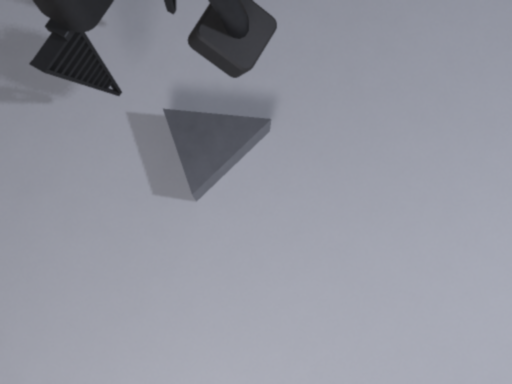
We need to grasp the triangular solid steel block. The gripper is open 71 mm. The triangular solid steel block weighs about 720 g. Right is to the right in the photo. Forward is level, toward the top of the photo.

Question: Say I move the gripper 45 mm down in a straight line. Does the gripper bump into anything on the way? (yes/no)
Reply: no
